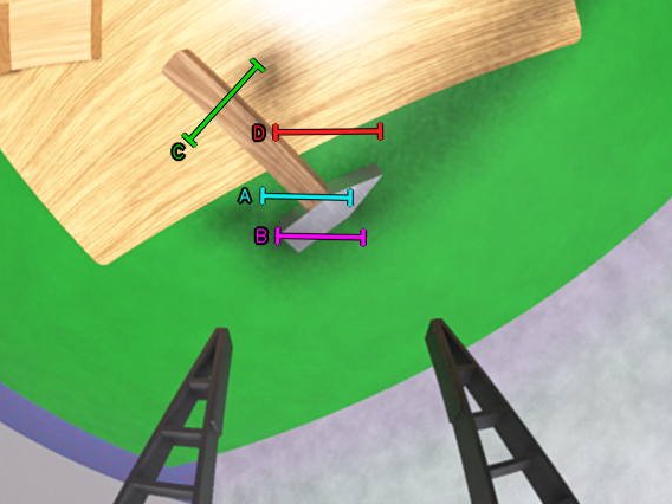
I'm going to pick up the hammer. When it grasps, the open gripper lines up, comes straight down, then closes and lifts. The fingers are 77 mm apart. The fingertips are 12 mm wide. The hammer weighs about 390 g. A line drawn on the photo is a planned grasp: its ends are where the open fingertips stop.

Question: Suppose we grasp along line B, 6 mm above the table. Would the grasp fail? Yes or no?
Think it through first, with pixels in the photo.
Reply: Open fingertips: [277, 235] and [363, 237]
Way in: clear.
The fingers overlap it by 18 mm from their tips.
They only catch its edge, so the first finger pushes it aside.
Answer: Yes
